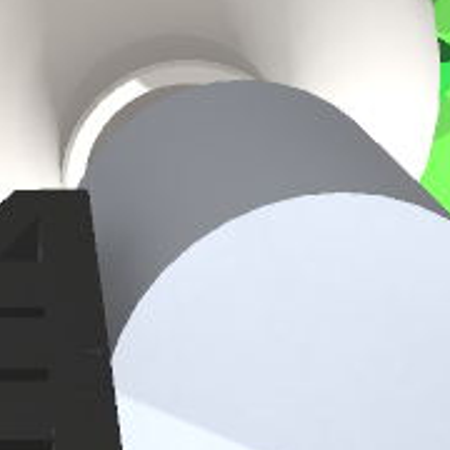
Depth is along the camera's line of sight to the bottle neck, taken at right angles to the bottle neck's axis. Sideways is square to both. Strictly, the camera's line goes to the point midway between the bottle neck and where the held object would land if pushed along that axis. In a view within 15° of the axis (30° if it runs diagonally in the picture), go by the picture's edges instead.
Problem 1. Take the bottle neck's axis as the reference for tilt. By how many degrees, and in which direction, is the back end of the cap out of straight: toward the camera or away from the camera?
4°, away from the camera
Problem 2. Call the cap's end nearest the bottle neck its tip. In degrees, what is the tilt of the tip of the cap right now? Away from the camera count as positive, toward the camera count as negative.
-4°
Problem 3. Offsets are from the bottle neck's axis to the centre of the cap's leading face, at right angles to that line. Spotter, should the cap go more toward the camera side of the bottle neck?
Yes
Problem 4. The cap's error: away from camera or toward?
Away from the camera.
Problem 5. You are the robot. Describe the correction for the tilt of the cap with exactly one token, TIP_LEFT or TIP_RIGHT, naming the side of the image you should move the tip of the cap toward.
TIP_RIGHT
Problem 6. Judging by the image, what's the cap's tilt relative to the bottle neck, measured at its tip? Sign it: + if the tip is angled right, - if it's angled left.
-3°
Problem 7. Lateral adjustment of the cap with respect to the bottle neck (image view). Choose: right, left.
Left
